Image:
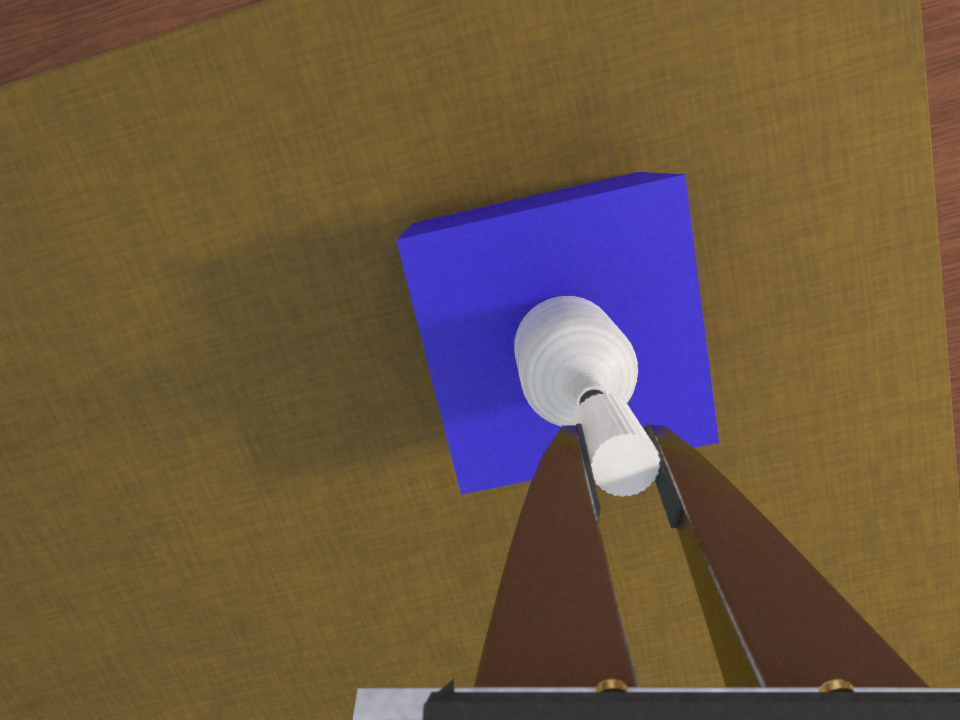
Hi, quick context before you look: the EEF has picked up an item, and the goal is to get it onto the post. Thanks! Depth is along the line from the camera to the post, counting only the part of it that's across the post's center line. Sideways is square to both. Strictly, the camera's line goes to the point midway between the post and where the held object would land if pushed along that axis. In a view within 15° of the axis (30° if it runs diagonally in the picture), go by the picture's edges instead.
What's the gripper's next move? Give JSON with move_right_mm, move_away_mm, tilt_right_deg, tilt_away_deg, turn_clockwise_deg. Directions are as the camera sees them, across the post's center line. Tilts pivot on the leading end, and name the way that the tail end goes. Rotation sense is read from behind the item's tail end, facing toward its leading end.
{"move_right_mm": 0.0, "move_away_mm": 0.0, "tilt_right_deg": 0, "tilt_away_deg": 0, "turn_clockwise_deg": 0}
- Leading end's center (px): (602, 420)
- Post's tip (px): (593, 402)
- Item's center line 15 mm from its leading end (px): (613, 441)
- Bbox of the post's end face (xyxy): [576, 386, 610, 418]
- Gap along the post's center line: 15.4 mm
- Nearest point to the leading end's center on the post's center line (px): (602, 421)
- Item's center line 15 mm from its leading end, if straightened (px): (612, 441)
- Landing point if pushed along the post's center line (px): (593, 402)
